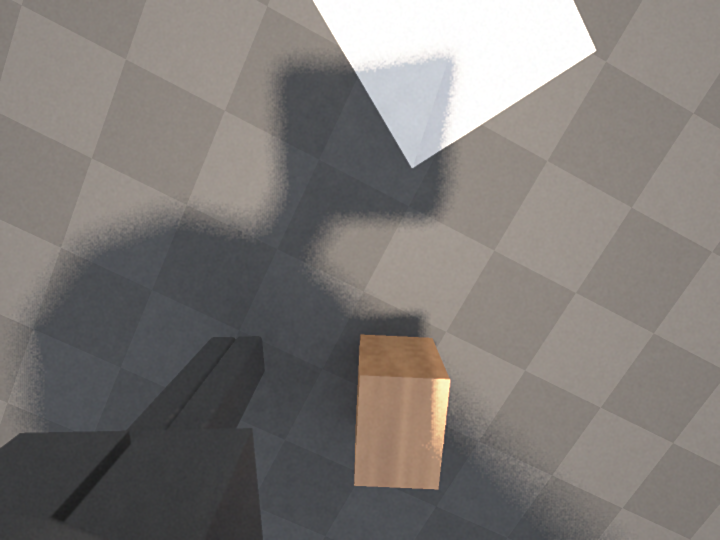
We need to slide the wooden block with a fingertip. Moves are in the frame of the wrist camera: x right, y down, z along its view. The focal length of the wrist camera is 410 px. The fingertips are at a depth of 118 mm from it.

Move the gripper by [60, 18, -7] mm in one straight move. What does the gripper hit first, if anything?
The wooden block

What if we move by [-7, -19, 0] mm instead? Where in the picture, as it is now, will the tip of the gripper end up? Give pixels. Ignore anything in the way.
[214, 285]

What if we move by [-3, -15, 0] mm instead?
[227, 302]
